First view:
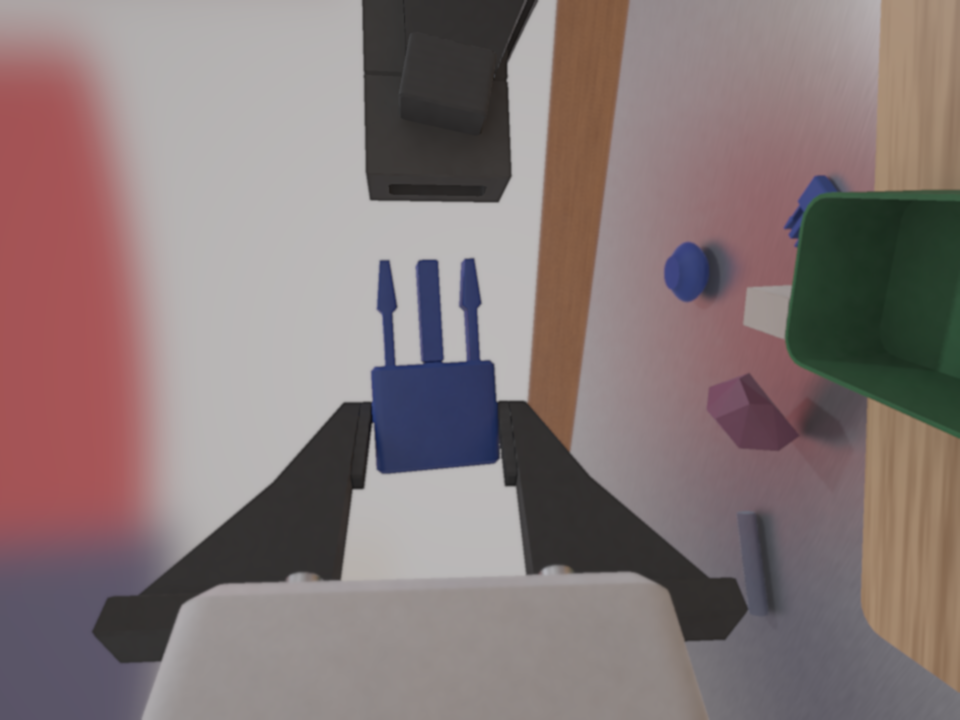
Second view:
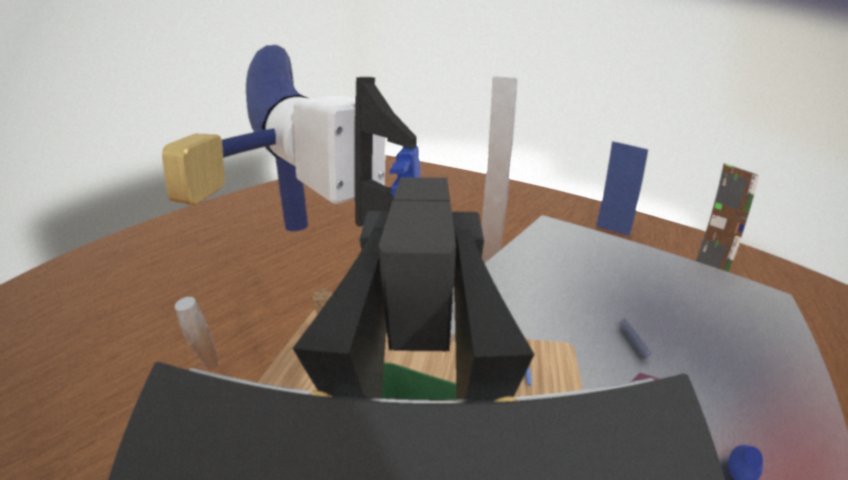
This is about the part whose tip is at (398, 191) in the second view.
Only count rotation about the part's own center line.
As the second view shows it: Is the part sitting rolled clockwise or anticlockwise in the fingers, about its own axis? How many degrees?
Anticlockwise, 7.2°
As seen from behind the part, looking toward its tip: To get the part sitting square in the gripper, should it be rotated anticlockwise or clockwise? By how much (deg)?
Anticlockwise, 7.2°
